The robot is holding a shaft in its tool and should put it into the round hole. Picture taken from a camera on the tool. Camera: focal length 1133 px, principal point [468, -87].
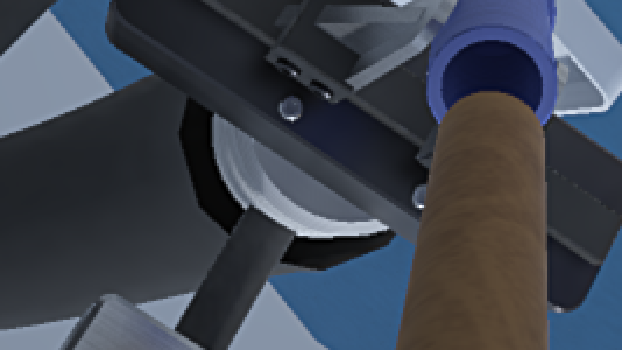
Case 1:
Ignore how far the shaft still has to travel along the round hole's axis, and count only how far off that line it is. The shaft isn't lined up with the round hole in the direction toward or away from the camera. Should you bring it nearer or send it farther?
Nearer
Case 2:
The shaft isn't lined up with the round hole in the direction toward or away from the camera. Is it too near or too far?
Too far
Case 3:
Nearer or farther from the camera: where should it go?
nearer
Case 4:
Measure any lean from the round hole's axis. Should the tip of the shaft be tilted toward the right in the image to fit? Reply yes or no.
no
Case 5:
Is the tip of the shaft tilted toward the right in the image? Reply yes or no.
yes
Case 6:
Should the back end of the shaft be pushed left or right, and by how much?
Right, 2°
